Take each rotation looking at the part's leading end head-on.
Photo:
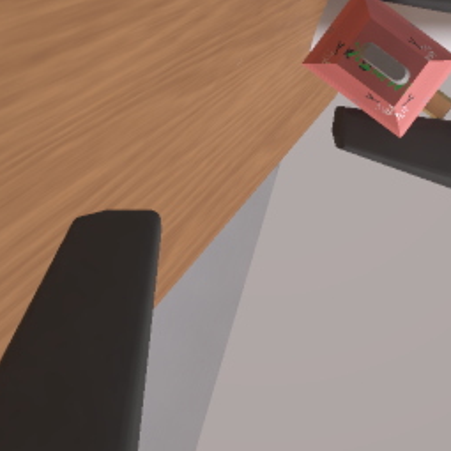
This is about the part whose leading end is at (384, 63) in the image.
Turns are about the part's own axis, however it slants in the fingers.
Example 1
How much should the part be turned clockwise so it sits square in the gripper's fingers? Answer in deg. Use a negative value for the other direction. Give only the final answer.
-28
